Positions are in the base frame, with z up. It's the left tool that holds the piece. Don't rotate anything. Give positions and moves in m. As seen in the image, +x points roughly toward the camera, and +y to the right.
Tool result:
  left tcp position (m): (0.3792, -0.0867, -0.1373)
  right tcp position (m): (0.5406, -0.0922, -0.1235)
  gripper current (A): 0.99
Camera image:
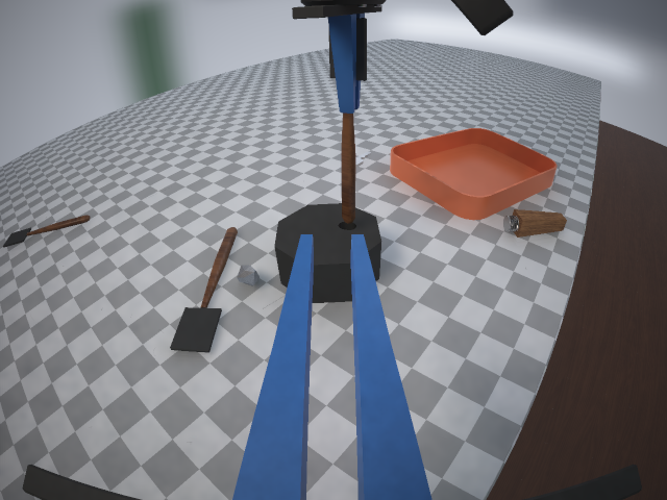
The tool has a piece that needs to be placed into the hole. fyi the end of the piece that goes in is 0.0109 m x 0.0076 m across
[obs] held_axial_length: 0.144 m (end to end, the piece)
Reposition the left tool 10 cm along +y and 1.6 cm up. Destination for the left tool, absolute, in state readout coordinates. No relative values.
(0.3792, 0.0133, -0.1213)
